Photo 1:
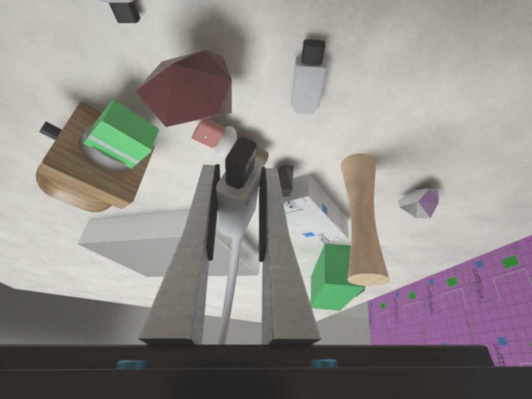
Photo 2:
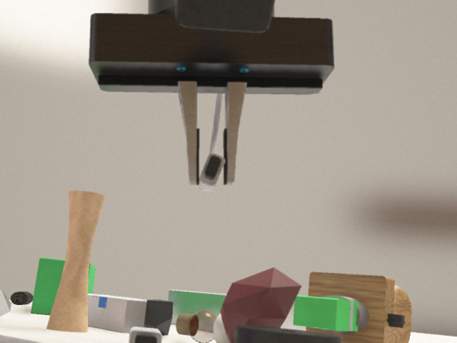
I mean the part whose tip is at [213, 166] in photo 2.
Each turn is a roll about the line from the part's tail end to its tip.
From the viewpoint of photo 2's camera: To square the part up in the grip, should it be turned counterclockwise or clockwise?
Counterclockwise
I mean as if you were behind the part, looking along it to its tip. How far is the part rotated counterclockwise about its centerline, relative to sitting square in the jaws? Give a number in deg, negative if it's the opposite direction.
21
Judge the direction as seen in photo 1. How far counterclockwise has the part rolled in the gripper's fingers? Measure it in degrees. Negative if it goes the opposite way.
-21
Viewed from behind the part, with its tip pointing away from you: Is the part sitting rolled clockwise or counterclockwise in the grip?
Counterclockwise
